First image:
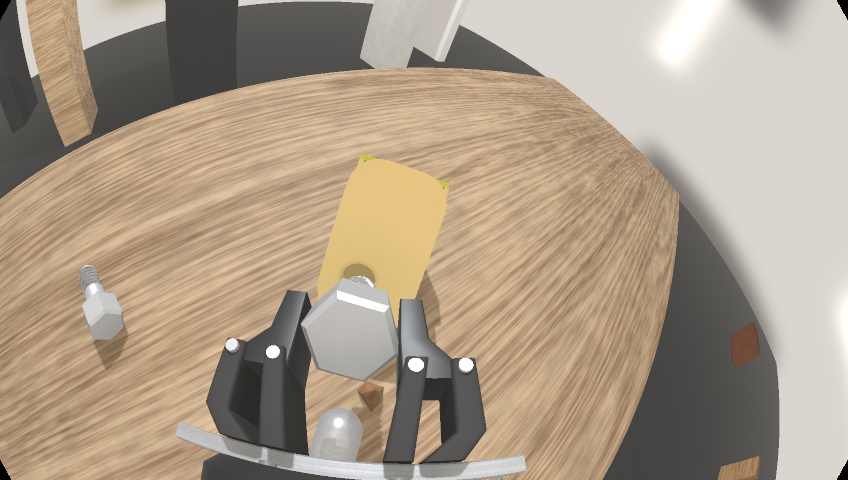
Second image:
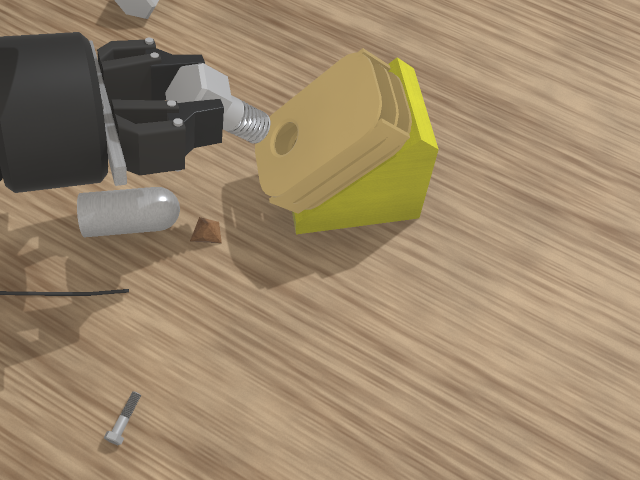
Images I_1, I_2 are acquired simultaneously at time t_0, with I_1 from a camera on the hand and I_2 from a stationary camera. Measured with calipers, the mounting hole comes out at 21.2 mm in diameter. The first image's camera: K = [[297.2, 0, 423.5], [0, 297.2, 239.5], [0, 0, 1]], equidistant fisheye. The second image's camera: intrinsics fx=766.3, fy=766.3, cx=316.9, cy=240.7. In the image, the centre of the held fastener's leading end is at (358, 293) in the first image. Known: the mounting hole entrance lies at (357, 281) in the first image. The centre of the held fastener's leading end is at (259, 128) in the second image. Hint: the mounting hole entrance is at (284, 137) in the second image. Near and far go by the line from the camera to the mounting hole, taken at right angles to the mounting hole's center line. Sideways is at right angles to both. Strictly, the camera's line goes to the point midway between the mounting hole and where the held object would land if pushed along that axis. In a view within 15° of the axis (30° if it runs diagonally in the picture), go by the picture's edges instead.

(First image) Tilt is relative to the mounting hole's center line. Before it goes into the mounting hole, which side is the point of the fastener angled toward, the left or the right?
It's angled toward the left.
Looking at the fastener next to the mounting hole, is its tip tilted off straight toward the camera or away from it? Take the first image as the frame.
Its tip is tilted off away from the camera.
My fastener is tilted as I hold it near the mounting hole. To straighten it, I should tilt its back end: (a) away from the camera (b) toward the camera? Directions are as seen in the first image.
a
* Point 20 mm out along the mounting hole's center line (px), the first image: (353, 292)
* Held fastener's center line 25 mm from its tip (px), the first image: (356, 309)
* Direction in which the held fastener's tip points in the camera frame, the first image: [-0.16, -0.11, 0.98]
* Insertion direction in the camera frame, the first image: [-0.11, -0.15, 0.98]
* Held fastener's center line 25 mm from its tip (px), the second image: (228, 113)
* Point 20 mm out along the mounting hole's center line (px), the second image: (260, 126)
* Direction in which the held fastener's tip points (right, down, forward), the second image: [0.64, 0.24, 0.73]
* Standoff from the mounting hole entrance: 22 mm
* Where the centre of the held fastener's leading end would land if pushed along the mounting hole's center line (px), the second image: (286, 140)
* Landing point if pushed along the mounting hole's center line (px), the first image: (362, 281)
